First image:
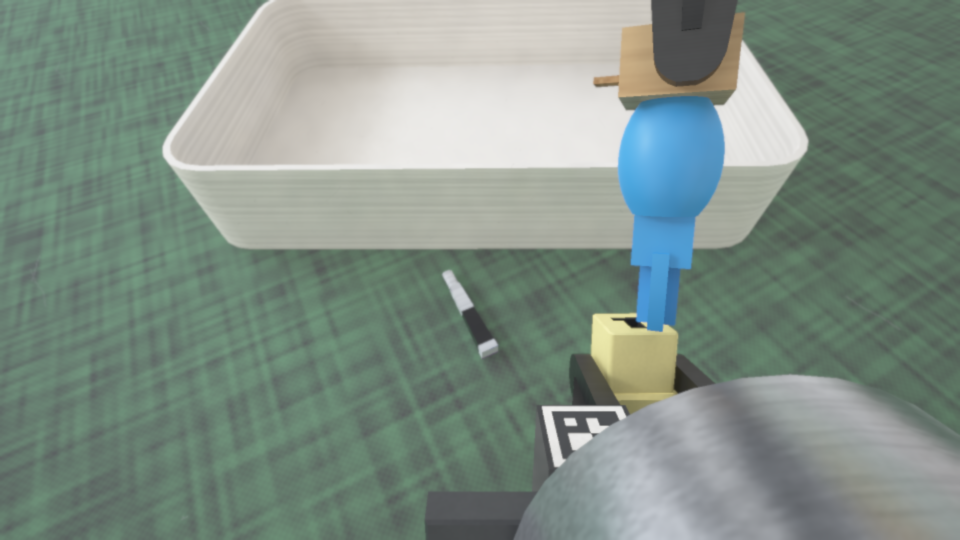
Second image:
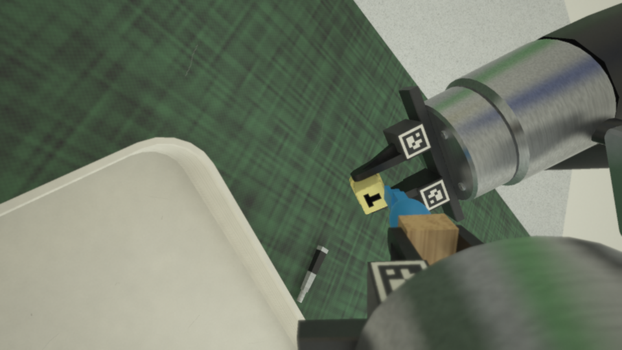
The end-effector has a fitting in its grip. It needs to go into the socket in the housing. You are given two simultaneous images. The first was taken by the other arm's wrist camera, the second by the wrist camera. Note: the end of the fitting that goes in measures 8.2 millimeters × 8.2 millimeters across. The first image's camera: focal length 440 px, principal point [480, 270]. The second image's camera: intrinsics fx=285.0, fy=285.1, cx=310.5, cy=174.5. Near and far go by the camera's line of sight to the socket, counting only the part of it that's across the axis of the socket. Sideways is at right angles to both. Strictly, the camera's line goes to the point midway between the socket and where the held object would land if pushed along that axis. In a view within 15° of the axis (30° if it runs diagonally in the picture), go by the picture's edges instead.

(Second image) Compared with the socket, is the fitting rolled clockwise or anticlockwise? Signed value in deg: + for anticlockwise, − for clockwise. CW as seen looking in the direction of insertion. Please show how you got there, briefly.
Across its leading end, its midline runs from [384, 192] to [398, 191]
Matched to the socket, that would run from [384, 194] to [397, 188]
So it's rolled about 23° clockwise
So: -23
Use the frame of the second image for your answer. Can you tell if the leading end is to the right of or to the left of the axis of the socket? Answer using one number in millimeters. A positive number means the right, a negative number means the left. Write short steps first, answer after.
Leading end at [391, 191], socket at [373, 198]
Gap along the axis ≈ 2.7 mm
Pushed straight in, it lands at [390, 189]
Its miss has a component of 19.0 px to the right
Scale that way ≈ 1.76 px/mm
Offset = 19.0 / 1.76 = 10.8 mm
So: 10.8
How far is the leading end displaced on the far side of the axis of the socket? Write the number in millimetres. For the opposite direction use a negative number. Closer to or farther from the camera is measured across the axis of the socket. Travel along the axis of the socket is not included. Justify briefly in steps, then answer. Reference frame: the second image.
The second image: leading end at [391, 191], socket at [373, 198]
The first image: leading end at [655, 325], socket at [633, 322]
Let g be the gap along the axis, d the offset away from the second image's camera, and s the offset to the right in the second image
s ≈ 10.8 mm
In the second image it looks 0.0 mm out along the axis: 0.45 g + 0.89 d - 0.06 s = 0.0
In the first image it looks -0.2 mm out along the axis: 0.96 g - 0.11 d - 0.26 s = -0.2
Solving: g = 2.6 mm, d = -0.6 mm
So: -0.6
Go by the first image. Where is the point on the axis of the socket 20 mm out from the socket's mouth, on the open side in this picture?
[638, 242]
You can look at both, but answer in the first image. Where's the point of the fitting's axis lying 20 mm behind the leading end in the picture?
[662, 236]
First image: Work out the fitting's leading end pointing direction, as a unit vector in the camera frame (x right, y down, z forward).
[0.00, 0.98, 0.20]
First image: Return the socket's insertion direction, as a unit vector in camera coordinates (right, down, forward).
[0.00, 0.98, 0.19]
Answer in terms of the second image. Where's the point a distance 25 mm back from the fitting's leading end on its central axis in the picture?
[404, 211]
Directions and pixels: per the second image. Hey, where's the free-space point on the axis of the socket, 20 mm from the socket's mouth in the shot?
[380, 214]
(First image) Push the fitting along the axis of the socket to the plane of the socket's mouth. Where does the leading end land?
[654, 337]
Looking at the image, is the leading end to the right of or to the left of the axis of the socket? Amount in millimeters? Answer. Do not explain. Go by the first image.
4.9 mm right
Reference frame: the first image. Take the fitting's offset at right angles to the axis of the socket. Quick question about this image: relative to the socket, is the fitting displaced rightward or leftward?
It's displaced rightward.
